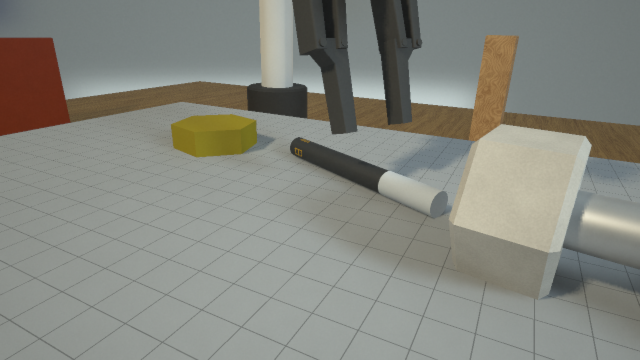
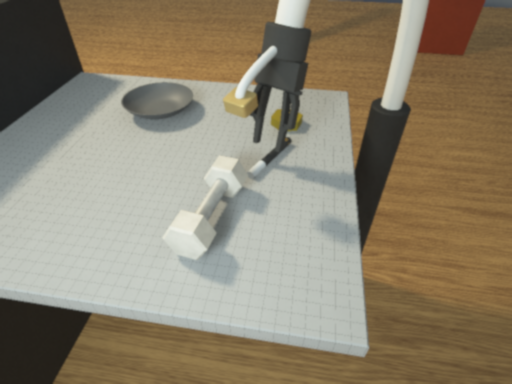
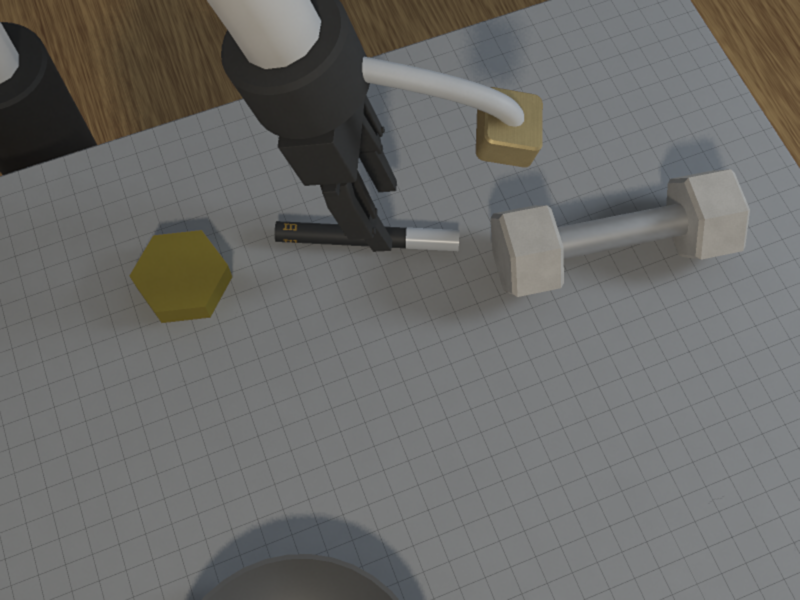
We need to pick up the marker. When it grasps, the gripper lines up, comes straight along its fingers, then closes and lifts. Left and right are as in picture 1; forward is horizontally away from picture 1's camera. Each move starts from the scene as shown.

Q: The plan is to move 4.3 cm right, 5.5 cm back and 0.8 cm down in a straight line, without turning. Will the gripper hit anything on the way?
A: No

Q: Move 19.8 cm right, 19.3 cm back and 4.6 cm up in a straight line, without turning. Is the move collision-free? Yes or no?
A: No

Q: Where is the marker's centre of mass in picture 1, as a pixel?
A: (355, 170)

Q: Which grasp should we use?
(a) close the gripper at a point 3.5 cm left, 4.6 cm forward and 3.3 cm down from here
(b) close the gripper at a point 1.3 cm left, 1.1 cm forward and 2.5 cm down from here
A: (a)

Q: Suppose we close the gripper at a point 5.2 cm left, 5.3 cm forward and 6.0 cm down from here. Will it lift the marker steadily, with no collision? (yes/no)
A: no

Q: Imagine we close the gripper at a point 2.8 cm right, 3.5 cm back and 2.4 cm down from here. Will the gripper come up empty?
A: Yes
